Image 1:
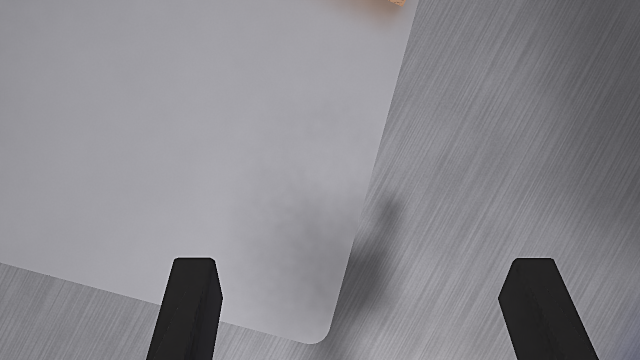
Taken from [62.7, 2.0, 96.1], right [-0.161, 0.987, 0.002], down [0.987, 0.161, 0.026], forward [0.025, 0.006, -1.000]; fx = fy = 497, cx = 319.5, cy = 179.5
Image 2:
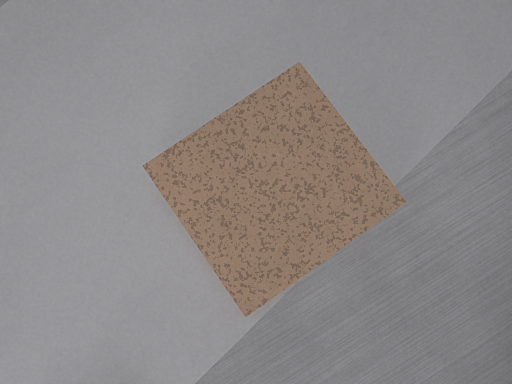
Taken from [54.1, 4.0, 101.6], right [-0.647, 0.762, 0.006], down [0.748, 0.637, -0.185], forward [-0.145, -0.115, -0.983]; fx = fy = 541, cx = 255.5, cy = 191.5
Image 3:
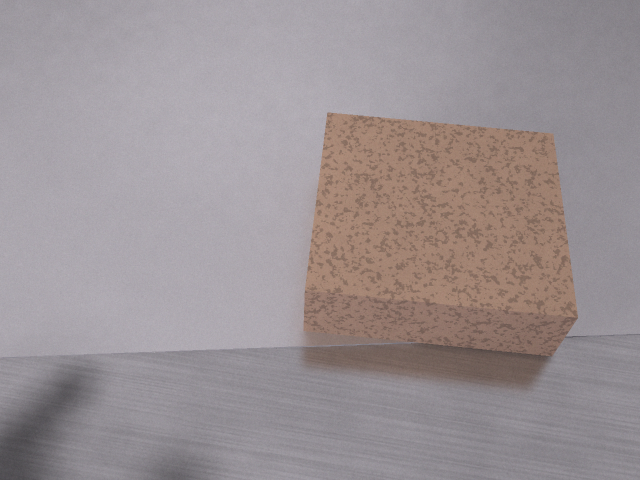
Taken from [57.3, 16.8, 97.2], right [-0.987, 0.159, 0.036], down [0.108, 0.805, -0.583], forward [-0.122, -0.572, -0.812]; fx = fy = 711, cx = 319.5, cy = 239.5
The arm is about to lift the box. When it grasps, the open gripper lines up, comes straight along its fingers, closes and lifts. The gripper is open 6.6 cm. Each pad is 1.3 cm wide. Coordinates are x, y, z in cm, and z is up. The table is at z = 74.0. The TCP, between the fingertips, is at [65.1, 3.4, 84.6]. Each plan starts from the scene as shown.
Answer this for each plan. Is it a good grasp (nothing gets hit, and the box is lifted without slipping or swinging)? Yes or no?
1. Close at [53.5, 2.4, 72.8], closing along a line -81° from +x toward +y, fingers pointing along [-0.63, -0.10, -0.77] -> No
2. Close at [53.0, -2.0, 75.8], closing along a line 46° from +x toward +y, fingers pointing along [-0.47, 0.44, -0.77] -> No
